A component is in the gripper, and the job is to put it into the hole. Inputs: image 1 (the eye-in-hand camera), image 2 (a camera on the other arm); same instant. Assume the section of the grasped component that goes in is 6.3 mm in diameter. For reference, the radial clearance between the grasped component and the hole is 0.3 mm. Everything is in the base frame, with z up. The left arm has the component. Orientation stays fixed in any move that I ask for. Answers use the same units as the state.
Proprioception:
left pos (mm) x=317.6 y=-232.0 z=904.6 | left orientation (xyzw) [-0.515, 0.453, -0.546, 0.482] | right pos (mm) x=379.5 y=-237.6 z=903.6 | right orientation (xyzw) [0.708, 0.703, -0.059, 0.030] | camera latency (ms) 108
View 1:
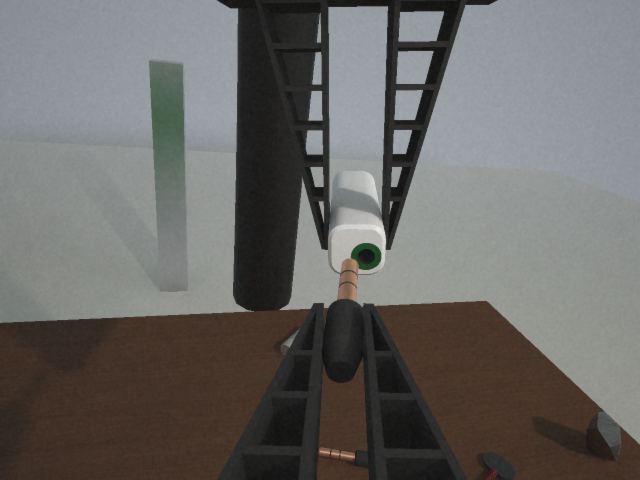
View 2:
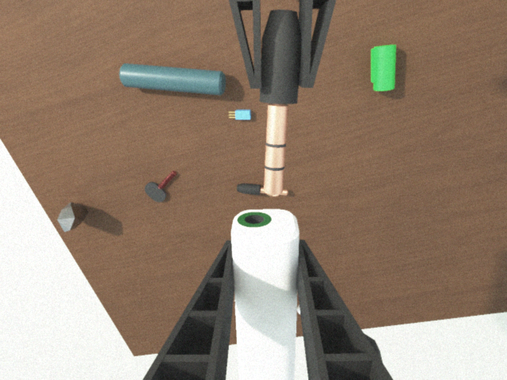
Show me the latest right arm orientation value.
[0.708, 0.703, -0.059, 0.030]
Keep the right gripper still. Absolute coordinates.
x=379.5 y=-237.6 z=903.6
